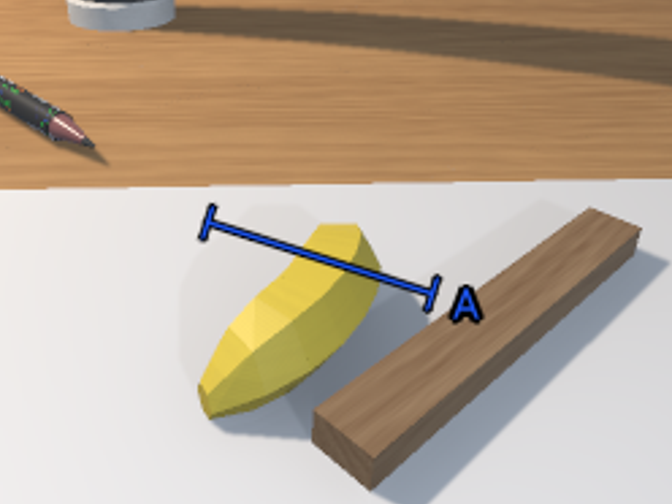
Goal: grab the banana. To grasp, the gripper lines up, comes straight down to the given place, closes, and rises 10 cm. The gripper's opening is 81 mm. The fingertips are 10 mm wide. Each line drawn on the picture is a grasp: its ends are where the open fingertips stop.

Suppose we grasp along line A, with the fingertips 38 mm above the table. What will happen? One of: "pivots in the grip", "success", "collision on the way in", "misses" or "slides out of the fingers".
misses
